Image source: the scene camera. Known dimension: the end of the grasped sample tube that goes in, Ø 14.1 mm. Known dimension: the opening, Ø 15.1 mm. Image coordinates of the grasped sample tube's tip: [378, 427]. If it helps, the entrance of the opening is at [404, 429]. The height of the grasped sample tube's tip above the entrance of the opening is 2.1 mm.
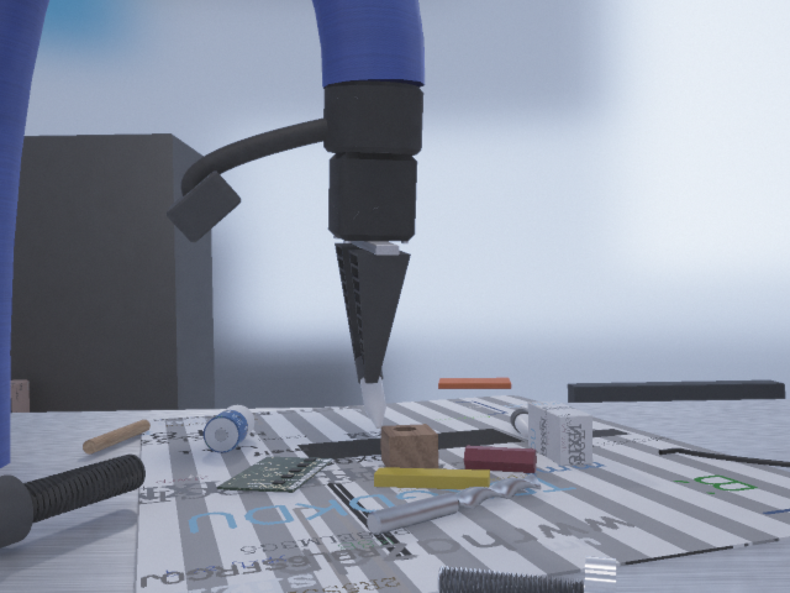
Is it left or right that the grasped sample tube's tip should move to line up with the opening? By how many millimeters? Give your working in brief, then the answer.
Leading end at [378, 427], opening at [404, 429]
Gap along the axis ≈ 2.1 mm
Pushed straight in, it lands at [379, 430]
Its miss has a component of 25.9 px left
Scale that way ≈ 1.56 px/mm
Offset = 25.9 / 1.56 = 16.6 mm
So: Right, 16.6 mm
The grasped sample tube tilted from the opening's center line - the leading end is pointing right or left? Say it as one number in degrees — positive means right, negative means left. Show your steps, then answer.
Leading end at [378, 427]
30 mm back along its center line: [371, 384]
If it were straight, that would be at [378, 380]
The difference has a component of 7.1 px left
At about 1.54 px/mm, that's 7.1 / 1.54 = 4.6 mm
Its rear end leans asin(4.6 / 30) = 9° that way, so its leading end points right
So: 9
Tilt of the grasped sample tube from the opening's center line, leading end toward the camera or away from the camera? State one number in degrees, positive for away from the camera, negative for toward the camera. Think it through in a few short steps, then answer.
If it were straight, the grasped sample tube would be seen about 79° from end-on
It's seen about 109° from end-on
Its rear end leans 109 - 79 = 30° away from the camera, so its leading end points toward the camera
So: -30
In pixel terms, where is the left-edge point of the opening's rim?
[393, 429]
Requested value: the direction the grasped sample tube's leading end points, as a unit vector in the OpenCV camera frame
[0.17, 0.86, -0.47]
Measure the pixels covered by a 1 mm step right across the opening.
1.6
